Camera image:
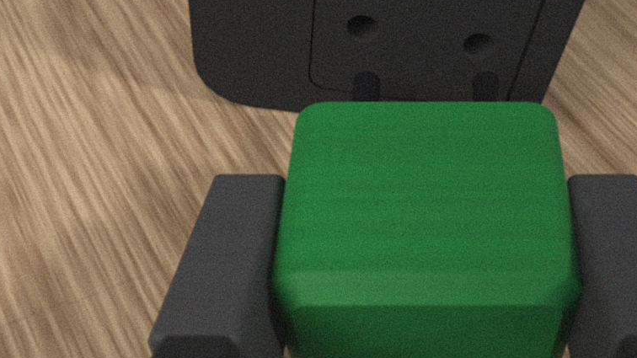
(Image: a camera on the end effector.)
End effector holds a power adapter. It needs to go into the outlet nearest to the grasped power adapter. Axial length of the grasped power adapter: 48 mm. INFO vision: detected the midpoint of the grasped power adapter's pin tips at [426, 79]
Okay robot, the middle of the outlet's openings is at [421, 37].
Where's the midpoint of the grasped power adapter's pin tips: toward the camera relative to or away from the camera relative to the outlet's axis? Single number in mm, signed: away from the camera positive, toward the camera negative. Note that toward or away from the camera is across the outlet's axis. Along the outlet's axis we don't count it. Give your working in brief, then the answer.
Tip at [426, 79], outlet at [421, 37]
Gap along the axis ≈ 5.5 mm
Pushed straight in, it lands at [426, 57]
Its miss has a component of 19.2 px away from the camera
Scale that way ≈ 4.9 px/mm
Offset = 19.2 / 4.9 = 3.9 mm
Answer: 3.9

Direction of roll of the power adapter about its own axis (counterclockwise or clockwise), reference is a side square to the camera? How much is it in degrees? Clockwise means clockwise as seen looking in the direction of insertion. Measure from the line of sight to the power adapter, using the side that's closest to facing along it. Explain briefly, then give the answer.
Across its tip, its midline runs from [354, 79] to [498, 79]
Square to the camera, that would run from [354, 79] to [498, 79]
So it's rolled about 0°
Answer: 0°

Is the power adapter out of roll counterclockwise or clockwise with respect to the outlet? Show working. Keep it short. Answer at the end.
Across its tip, its midline runs from [354, 79] to [498, 79]
Matched to the outlet, that would run from [354, 69] to [496, 89]
So it's rolled about 10° counterclockwise
Answer: Counterclockwise

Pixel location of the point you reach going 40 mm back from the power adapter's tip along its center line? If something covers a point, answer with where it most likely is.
[426, 291]

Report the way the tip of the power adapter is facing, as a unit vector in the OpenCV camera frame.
[0.00, -0.79, 0.61]

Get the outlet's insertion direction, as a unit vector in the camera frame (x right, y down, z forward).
[0.00, -0.79, 0.61]

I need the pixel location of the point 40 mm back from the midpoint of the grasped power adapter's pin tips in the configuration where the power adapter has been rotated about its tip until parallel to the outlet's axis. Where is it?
[426, 291]
